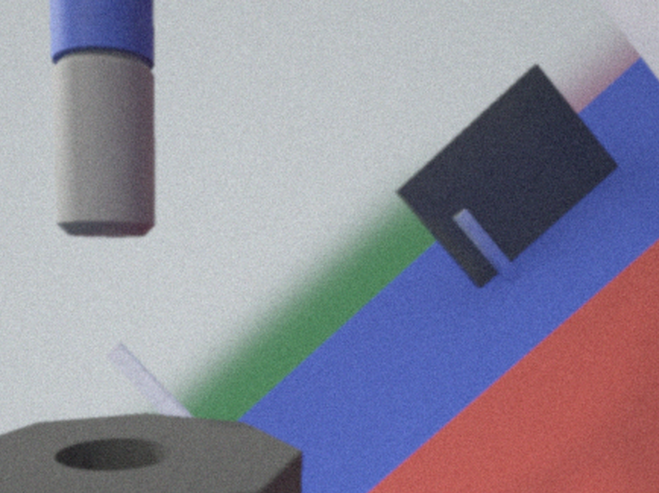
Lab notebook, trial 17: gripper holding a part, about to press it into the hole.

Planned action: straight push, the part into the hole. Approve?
Yes. It's lined up and straight, so slide it straight in.
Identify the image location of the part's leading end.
x=106, y=235
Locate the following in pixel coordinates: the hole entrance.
x=114, y=453
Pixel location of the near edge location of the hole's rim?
x=115, y=470
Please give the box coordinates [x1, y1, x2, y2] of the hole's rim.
[54, 438, 173, 470]
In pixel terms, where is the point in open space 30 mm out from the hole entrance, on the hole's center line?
x=107, y=126
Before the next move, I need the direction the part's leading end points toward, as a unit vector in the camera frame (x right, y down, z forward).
[-0.01, 0.99, 0.14]
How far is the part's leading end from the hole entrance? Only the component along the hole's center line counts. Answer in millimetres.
20.4 mm
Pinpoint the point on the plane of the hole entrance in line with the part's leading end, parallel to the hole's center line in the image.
x=111, y=452
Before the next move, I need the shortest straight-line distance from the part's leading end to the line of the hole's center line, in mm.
0.4
